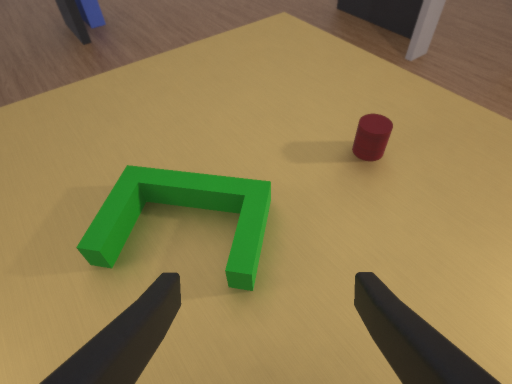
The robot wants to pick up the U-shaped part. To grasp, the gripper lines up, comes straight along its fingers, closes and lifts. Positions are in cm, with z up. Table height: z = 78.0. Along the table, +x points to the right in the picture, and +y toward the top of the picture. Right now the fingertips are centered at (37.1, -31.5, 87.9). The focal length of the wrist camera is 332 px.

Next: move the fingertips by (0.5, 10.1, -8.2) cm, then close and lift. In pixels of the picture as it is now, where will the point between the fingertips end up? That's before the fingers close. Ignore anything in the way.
(270, 219)

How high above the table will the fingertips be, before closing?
1.7 cm

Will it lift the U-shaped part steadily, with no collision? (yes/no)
yes
